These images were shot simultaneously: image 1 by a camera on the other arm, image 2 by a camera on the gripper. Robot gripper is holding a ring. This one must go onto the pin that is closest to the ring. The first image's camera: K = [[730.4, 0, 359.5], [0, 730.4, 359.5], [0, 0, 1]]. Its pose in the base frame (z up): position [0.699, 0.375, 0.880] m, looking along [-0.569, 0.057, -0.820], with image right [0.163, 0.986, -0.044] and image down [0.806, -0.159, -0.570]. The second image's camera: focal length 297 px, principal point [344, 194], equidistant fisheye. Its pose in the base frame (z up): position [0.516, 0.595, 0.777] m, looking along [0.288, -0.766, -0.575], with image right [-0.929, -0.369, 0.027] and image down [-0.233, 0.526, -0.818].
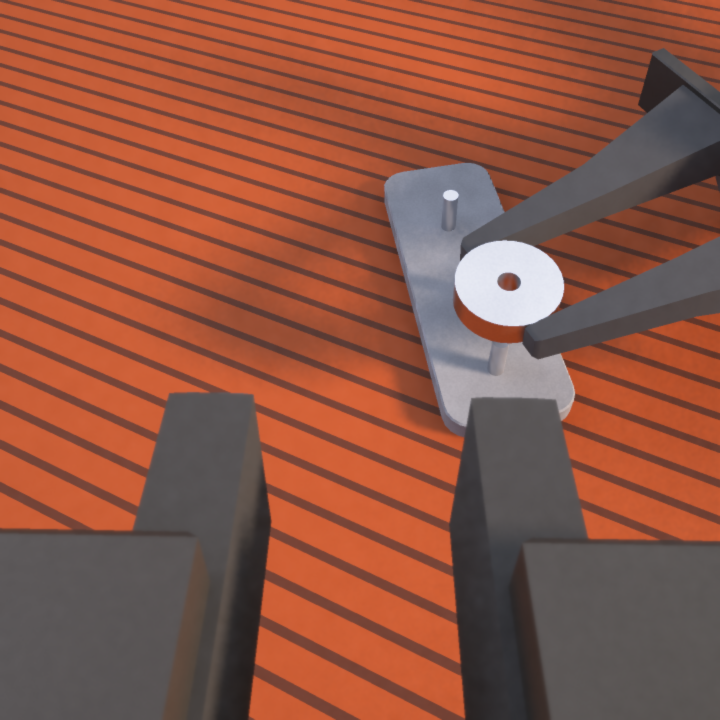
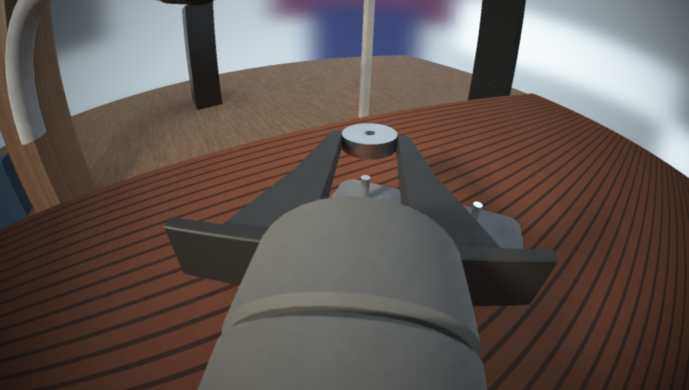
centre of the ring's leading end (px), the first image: [504, 300]
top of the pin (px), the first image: [500, 340]
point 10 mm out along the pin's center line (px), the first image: [504, 322]
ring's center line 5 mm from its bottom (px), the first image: [507, 290]
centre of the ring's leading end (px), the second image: [369, 147]
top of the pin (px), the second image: [365, 177]
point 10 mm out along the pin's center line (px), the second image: [366, 163]
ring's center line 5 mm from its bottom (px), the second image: [369, 139]
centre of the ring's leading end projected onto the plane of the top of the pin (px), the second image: [367, 177]
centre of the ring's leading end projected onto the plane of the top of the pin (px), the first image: [497, 339]
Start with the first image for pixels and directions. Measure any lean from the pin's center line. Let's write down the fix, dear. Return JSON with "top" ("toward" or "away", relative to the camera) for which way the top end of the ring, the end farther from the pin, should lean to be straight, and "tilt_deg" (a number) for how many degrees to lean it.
{"top": "away", "tilt_deg": 2.5}
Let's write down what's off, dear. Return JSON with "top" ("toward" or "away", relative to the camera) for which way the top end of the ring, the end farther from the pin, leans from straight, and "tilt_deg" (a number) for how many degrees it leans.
{"top": "toward", "tilt_deg": 2.5}
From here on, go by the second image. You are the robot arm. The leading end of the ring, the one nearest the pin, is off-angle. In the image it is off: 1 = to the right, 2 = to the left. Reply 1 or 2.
1
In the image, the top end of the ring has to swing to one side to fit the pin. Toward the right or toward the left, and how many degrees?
Toward the right, 2.6°
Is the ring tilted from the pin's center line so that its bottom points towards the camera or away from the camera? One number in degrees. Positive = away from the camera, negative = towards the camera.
-0.8
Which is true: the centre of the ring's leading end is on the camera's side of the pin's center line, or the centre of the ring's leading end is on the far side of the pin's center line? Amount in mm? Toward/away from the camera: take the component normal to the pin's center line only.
far side, 0.8 mm
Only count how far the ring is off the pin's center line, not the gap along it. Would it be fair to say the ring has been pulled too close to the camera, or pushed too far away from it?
pushed
